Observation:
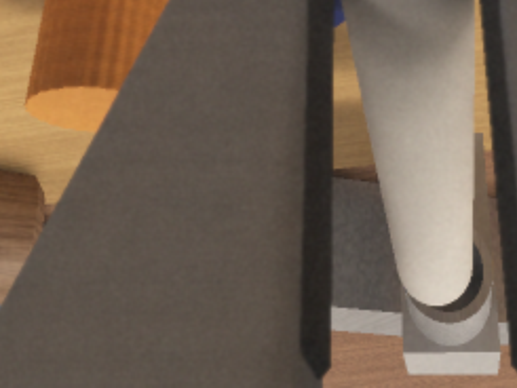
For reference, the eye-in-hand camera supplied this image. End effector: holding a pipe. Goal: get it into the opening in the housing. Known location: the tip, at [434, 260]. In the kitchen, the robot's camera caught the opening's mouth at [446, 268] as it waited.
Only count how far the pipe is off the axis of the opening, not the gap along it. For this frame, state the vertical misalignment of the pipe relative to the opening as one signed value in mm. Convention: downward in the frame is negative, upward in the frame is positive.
-2 mm
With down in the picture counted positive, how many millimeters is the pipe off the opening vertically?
2 mm
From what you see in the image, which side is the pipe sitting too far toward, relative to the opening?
The left
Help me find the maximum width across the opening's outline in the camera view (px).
85 px
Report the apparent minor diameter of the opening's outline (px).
72 px
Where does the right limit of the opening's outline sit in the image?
[483, 267]
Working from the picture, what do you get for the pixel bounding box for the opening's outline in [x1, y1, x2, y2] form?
[410, 227, 483, 311]
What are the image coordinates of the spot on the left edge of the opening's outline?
[410, 269]
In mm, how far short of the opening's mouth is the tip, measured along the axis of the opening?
Can't tell exactly when looking along the axis: roughly 1 to 20 mm. A side view would settle it.
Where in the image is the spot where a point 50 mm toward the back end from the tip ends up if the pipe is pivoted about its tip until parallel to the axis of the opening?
[423, 144]
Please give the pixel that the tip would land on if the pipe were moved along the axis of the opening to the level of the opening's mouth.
[436, 282]
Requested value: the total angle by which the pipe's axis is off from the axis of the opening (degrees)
0 deg
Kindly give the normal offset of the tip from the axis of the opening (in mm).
2 mm
